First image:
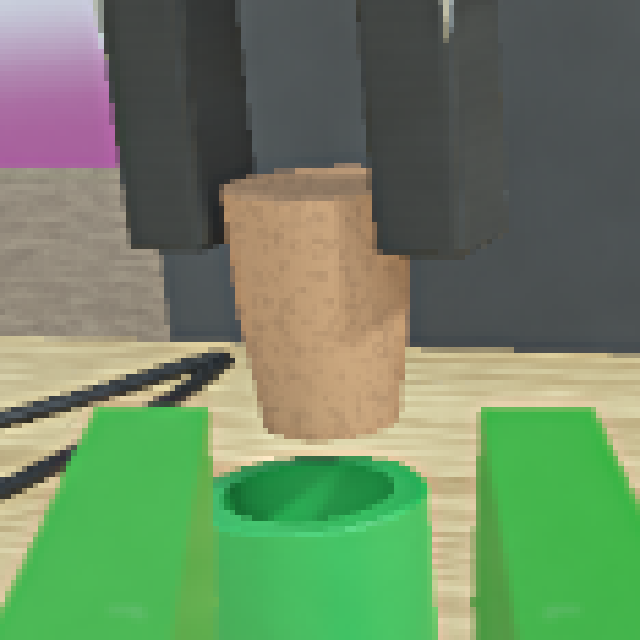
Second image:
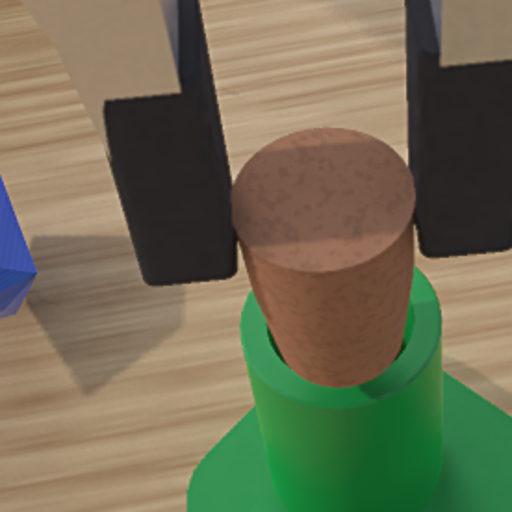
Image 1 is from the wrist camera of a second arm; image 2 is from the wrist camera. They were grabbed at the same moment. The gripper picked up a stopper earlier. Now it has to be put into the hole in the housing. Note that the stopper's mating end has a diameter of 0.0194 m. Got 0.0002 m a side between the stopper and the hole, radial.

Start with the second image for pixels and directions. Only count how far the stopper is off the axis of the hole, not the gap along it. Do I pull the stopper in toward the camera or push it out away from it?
Push it out away from the camera, 6.8 mm.

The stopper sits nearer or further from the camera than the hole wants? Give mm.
Nearer, 6.8 mm.

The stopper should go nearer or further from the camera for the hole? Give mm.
Further, 6.8 mm.
